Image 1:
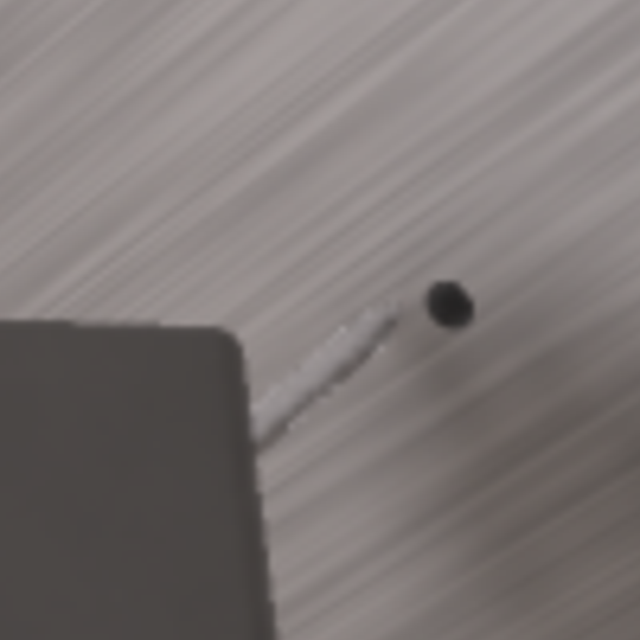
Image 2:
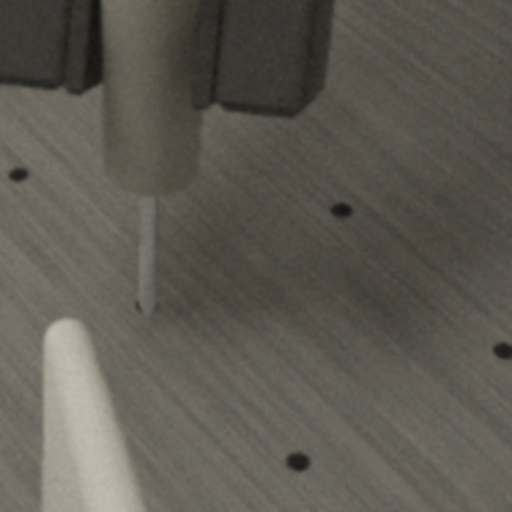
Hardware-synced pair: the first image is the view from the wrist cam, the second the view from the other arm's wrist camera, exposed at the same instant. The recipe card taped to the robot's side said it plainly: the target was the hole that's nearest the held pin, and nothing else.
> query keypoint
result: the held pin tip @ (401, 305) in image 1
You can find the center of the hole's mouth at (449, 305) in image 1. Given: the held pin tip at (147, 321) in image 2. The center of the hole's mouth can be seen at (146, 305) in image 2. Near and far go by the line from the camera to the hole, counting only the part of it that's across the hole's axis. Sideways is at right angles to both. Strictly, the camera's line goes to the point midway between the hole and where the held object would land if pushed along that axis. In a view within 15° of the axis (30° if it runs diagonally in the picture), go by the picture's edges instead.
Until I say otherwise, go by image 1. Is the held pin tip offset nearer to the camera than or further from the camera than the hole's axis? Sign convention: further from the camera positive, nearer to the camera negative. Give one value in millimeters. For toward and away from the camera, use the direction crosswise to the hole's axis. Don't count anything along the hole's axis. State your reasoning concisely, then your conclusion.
Image 1: leading end at (401, 305), hole at (449, 305)
Image 2: leading end at (147, 321), hole at (146, 305)
Let g be the gap along the axis, d the offset away from image 1's camera, and s the offset downward in image 1
s ≈ -1.6 mm
In image 1 it looks 1.8 mm out along the axis: 0.56 g + 0.83 d + 0.01 s = 1.8
In image 2 it looks -1.8 mm out along the axis: 0.71 g - 0.56 d + 0.44 s = -1.8
Solving: g = 0.1 mm, d = 2.1 mm
Final answer: 2.1
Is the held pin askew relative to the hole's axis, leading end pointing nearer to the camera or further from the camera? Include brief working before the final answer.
Leading end at (401, 305)
10 mm back along its center line: (305, 388)
If it were straight, that would be at (311, 382)
The difference has a component of 8.6 px further from the camera
At about 16.5 px/mm, that's 8.6 / 16.5 = 0.5 mm
Its tail end leans asin(0.5 / 10) = 3° that way, so its leading end points nearer to the camera
Final answer: Nearer
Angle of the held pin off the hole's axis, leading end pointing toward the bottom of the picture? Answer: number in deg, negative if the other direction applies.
0
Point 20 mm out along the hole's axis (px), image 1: (264, 470)
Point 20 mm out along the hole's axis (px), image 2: (142, 180)
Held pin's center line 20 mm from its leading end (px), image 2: (150, 200)
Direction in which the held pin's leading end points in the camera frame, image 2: [0.06, 0.72, 0.69]
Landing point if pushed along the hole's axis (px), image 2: (147, 321)
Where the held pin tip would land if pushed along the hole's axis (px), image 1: (402, 303)
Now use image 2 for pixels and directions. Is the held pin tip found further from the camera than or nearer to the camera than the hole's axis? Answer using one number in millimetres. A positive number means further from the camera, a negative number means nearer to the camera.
-2.7
